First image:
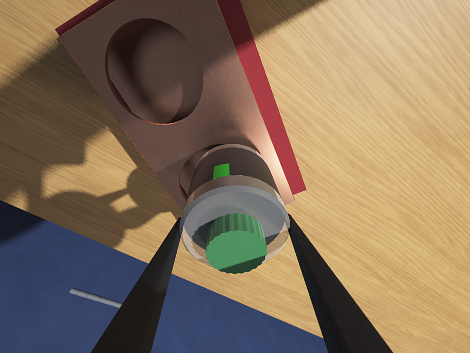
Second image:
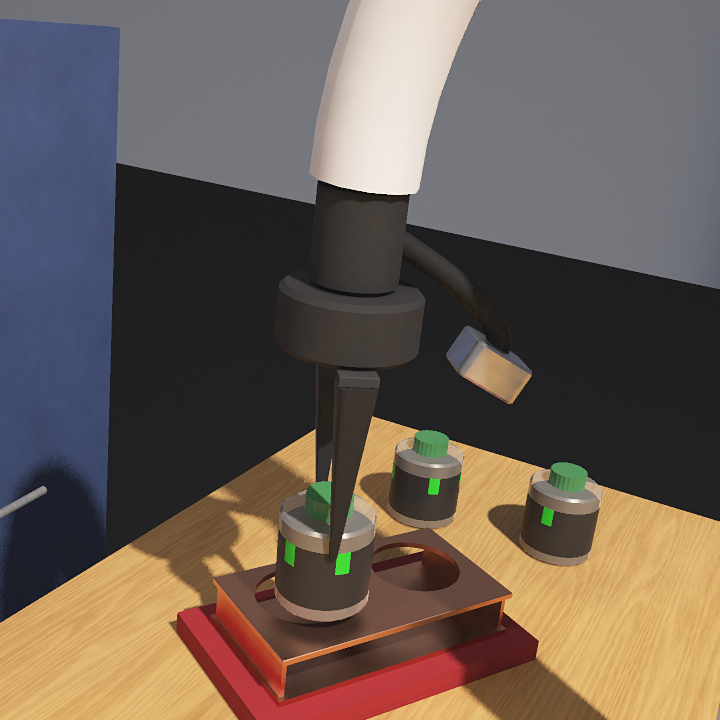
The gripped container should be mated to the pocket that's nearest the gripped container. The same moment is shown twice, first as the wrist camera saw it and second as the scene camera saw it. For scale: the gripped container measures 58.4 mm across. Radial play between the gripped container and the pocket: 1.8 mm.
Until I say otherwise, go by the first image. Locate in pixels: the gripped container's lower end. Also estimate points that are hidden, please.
[231, 179]
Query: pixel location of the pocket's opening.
[216, 184]
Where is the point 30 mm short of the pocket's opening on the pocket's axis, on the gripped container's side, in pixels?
[214, 205]
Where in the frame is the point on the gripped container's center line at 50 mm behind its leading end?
[234, 222]
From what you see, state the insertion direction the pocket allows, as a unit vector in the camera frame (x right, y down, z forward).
[-0.02, -0.46, 0.89]
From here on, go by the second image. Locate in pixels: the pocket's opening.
[303, 594]
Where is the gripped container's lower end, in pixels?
[321, 594]
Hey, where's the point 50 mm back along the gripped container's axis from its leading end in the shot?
[327, 524]
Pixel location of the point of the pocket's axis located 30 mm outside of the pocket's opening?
[307, 553]
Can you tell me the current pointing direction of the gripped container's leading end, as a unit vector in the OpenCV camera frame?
[-0.09, 0.93, 0.35]
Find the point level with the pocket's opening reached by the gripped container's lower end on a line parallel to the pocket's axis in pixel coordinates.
[320, 606]
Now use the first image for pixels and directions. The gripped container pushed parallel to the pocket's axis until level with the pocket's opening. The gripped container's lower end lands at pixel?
[231, 174]
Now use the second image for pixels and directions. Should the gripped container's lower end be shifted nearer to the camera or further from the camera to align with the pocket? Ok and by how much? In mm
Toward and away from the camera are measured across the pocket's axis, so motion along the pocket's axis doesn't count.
Further, 11 mm
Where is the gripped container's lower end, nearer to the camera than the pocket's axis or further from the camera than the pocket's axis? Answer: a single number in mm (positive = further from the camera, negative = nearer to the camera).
-11
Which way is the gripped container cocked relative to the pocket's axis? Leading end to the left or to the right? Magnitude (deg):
Right, 1°
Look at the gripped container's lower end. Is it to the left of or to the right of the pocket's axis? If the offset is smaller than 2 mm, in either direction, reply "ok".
Right
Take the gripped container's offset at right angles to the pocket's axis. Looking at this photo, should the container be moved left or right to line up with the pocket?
It should be moved left.
